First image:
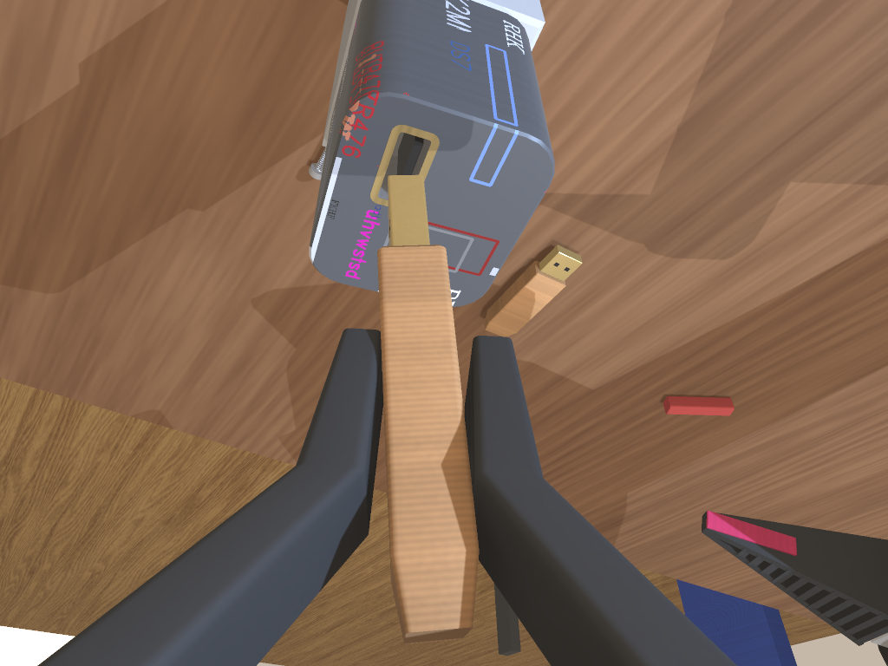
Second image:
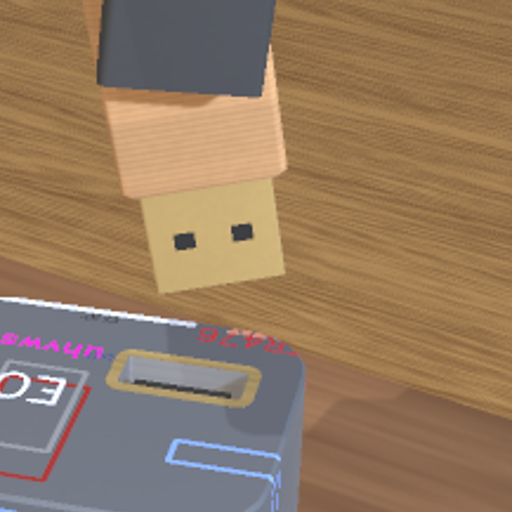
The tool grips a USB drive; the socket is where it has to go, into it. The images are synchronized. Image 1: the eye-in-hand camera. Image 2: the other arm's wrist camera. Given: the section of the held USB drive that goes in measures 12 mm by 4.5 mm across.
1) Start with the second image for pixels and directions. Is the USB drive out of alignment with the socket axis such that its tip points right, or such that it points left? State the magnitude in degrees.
Right, 9.2 deg
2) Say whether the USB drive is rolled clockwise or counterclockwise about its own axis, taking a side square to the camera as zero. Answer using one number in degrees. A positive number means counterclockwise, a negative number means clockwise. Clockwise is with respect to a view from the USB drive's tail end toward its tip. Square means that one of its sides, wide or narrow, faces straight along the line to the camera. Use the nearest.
-1.2
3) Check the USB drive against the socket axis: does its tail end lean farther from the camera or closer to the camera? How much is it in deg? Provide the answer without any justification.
Closer, 5.4 deg
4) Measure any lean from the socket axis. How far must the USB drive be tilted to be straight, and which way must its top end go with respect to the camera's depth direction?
5.4 degrees, top end away from the camera
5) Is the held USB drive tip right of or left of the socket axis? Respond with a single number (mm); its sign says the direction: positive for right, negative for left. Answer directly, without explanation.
3.2
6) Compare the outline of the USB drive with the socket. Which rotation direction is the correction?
Clockwise
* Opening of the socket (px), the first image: (403, 170)
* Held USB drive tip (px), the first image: (405, 206)
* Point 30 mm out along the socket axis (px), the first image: (397, 322)
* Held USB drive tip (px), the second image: (219, 272)
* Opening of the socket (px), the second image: (183, 377)
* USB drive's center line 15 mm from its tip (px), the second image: (197, 137)
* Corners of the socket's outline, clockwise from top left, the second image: (128, 355), (250, 373), (240, 400), (116, 382)
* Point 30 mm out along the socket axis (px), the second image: (189, 99)
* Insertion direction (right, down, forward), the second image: [-0.01, 0.84, 0.54]
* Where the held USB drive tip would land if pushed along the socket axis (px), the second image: (216, 380)
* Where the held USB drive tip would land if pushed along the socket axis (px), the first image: (406, 152)
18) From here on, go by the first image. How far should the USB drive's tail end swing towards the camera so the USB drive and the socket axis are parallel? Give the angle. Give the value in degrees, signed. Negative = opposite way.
9.5
